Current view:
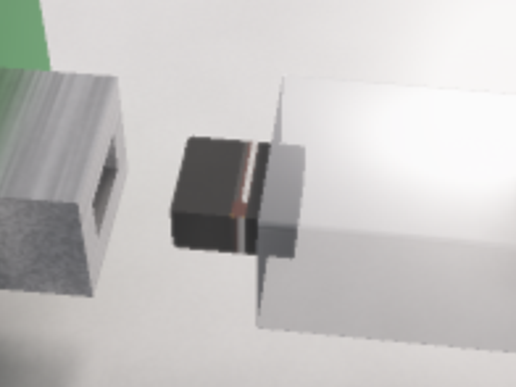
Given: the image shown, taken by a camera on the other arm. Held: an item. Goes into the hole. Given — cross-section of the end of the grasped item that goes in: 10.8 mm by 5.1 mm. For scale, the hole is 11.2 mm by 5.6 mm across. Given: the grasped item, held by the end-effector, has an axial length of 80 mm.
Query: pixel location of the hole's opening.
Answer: (105, 185)
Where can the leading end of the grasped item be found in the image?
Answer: (179, 190)
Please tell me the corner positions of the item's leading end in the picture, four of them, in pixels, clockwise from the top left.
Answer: (187, 138), (189, 173), (172, 244), (169, 209)
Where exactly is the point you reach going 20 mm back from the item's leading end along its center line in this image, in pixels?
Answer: (380, 208)
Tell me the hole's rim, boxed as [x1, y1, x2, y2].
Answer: [92, 132, 117, 239]
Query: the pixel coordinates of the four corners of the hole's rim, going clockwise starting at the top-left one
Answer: (113, 132), (117, 168), (97, 239), (92, 203)
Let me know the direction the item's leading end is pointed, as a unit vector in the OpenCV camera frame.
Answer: [-0.99, -0.09, 0.05]
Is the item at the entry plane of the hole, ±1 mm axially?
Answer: no
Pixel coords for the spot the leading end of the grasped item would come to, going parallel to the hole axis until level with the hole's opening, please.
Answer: (83, 182)
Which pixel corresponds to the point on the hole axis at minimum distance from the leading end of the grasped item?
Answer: (194, 192)
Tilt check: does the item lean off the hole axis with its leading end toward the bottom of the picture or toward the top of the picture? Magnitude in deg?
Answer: 1° up
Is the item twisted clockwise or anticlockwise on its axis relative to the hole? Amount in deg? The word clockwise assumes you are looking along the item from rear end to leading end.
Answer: 0°
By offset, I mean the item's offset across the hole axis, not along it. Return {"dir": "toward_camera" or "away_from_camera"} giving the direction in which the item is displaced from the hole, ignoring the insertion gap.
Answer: {"dir": "toward_camera"}
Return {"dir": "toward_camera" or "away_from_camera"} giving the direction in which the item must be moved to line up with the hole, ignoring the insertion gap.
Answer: {"dir": "away_from_camera"}
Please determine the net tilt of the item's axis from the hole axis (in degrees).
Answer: 1
